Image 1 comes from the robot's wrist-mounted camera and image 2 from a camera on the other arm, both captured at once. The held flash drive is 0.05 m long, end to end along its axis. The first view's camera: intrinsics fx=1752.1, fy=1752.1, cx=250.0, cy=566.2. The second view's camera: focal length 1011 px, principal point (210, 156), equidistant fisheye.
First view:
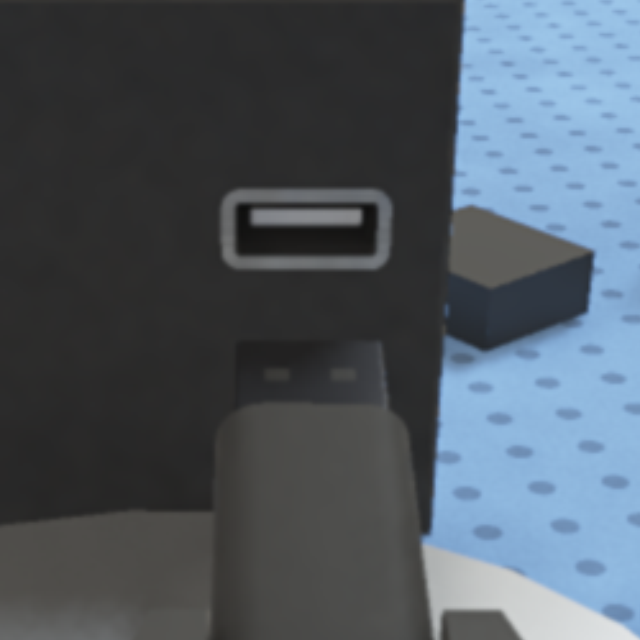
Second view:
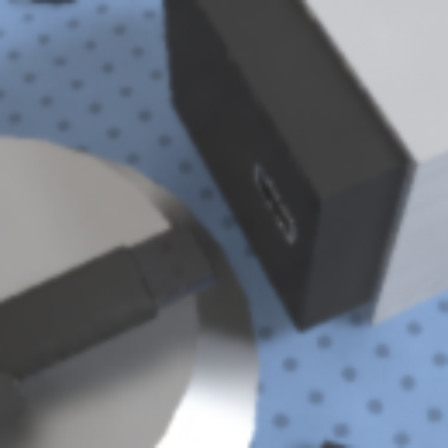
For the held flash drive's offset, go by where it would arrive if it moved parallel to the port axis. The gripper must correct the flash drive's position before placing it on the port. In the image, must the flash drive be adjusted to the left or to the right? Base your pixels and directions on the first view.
To the right
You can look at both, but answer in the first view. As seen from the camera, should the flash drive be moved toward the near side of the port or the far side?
near
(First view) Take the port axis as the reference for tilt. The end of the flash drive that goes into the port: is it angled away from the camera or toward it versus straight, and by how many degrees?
Toward the camera, 5°
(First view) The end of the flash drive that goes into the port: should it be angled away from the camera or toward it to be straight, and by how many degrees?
Away from the camera, 5°
